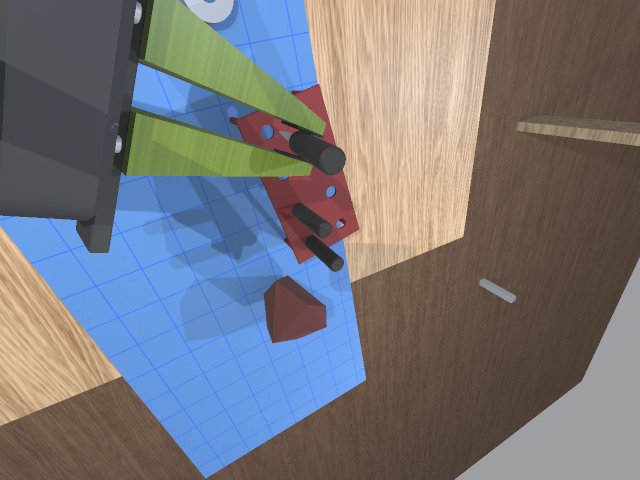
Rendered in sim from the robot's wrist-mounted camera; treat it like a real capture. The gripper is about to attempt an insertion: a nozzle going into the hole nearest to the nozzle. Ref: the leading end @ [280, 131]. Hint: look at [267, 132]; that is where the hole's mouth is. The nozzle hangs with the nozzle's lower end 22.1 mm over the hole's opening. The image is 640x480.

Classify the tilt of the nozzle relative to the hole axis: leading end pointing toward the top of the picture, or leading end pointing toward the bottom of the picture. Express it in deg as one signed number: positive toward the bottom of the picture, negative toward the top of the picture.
-3
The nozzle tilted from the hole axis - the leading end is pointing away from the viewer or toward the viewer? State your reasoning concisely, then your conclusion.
If it were straight, the nozzle would be seen about 22° from end-on
It's seen about 17° from end-on
Its tail end leans 22 - 17 = 5° toward the viewer, so its leading end points away from the viewer
=> Away
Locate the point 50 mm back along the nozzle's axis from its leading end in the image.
[306, 146]
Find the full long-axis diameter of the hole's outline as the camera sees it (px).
15 px
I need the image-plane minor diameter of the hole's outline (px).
13 px
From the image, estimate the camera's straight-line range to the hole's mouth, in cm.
24.0 cm
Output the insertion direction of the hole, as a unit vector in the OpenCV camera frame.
[-0.47, -0.41, 0.79]
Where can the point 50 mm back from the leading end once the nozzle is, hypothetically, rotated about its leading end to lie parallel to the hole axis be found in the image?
[315, 143]
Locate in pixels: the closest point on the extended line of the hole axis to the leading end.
[278, 136]
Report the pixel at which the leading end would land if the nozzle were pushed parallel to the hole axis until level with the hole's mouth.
[268, 127]
